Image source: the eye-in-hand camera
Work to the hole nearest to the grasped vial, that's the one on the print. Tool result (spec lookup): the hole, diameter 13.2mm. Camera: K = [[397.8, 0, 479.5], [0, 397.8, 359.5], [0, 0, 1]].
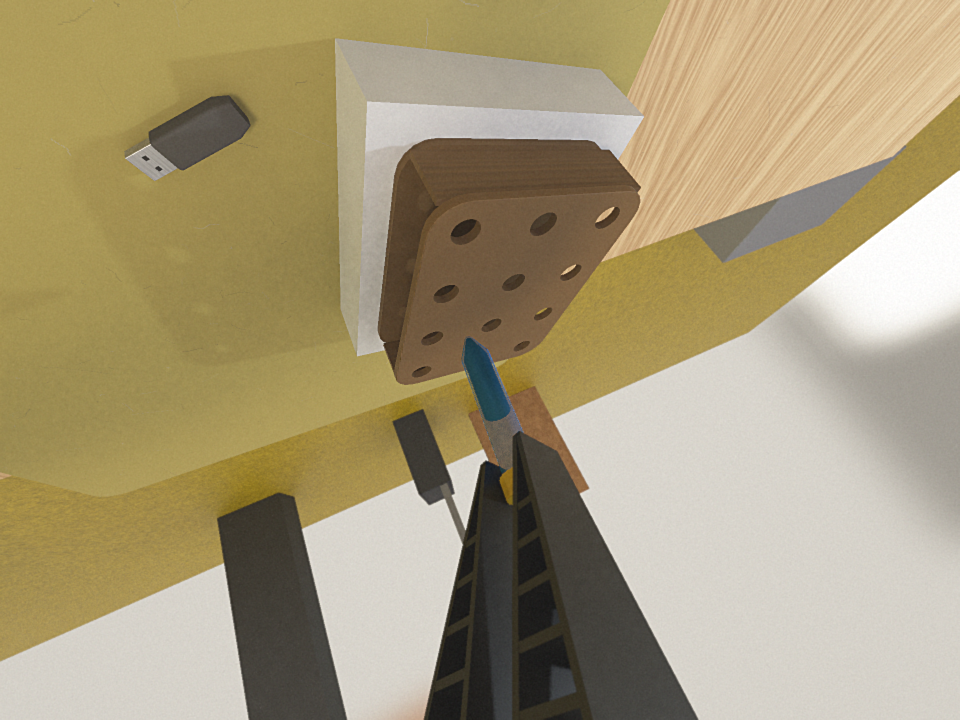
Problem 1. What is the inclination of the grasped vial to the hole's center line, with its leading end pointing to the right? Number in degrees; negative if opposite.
3
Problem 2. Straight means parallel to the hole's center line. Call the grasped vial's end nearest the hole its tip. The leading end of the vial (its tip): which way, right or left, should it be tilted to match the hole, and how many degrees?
Left, 3°
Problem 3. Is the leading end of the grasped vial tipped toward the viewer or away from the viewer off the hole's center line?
Away
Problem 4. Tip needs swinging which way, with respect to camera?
Toward the camera.
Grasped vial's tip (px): [468, 338]
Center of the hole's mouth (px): [446, 294]
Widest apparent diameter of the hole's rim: 28 px
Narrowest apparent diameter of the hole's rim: 15 px
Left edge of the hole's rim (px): [433, 300]
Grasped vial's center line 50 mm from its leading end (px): [505, 432]
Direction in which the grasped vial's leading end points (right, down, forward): [-0.29, -0.73, 0.62]
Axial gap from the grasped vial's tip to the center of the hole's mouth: 27 mm
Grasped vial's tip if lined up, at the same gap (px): [468, 339]
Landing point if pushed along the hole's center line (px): [446, 293]
